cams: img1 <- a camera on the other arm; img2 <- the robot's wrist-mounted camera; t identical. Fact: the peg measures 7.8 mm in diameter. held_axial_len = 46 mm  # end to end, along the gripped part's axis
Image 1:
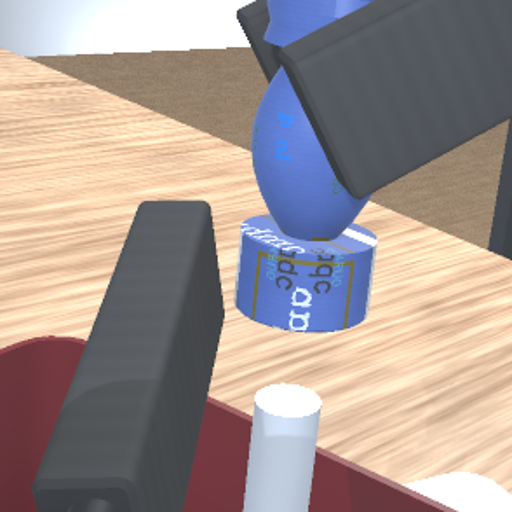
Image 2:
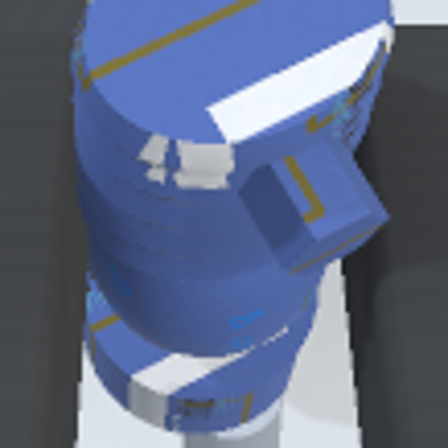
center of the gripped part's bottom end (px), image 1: (301, 307)
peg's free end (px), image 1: (288, 400)
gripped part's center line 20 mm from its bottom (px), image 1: (320, 132)
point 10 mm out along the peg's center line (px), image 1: (297, 322)
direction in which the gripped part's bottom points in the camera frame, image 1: [-0.13, 0.96, 0.23]
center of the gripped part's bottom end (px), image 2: (195, 325)
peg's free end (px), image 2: (231, 385)
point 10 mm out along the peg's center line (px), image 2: (231, 344)
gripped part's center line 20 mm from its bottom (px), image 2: (209, 220)
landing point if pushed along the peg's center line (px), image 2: (198, 380)
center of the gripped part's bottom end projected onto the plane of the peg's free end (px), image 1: (289, 410)
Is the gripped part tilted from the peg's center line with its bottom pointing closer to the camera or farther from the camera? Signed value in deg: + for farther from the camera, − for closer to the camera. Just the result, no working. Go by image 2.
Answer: 1
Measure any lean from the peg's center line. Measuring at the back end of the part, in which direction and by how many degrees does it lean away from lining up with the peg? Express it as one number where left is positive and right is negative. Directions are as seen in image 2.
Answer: -3°
